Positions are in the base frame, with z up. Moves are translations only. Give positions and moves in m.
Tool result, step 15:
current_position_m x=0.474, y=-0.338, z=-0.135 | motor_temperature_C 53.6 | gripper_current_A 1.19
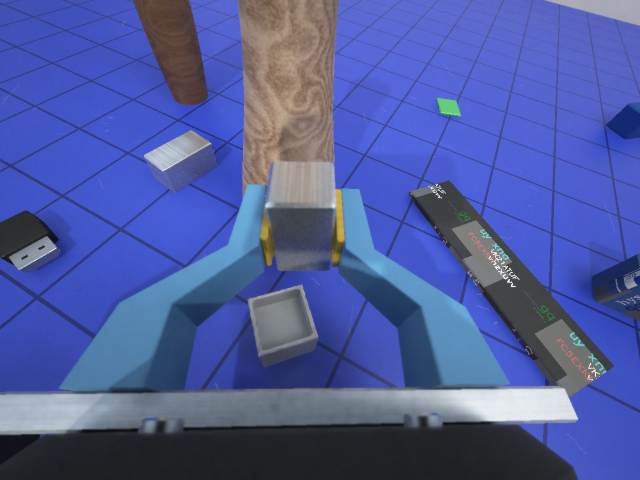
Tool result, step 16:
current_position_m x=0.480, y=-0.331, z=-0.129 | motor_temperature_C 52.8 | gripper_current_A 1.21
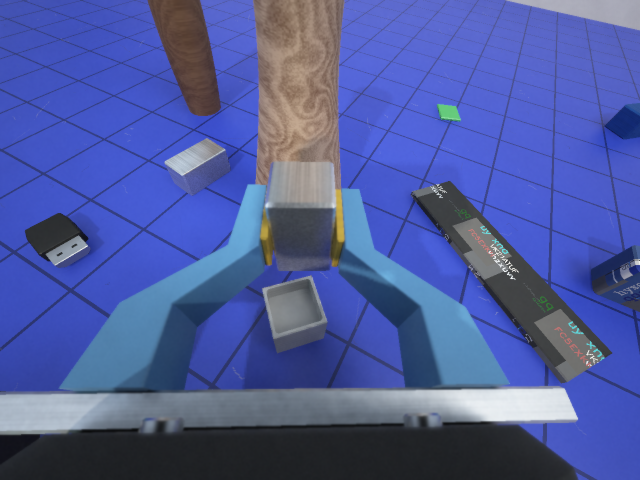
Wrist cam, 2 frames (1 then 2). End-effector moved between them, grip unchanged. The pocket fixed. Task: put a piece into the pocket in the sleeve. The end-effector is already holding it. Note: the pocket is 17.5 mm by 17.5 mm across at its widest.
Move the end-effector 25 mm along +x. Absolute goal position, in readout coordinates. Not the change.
x=0.505, y=-0.331, z=-0.129

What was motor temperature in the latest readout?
52.8 C

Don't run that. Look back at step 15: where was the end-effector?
x=0.474, y=-0.338, z=-0.135
